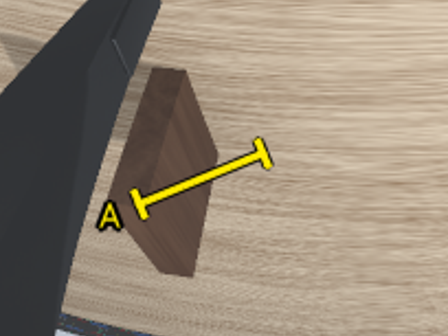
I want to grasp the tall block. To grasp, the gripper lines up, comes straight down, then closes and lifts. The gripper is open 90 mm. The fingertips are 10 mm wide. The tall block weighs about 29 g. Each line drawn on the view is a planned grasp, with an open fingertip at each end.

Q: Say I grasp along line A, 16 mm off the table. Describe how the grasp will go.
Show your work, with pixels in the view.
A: Open fingertips: [139, 204] and [262, 153]
Way in: clear.
The fingers overlap it by 46 mm from their tips.
They only catch its edge, so the first finger pushes it aside.
Answer: A finger catches its edge, and pushes it aside.
